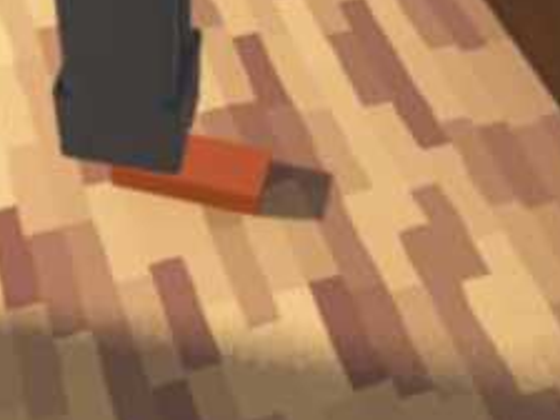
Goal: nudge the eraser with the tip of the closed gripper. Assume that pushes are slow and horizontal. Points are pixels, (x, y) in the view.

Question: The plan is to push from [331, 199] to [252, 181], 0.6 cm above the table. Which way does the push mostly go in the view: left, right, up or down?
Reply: left

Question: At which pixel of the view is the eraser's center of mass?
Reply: [190, 167]

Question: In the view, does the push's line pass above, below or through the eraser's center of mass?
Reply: Through it

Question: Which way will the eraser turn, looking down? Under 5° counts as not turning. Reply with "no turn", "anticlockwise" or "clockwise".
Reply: no turn
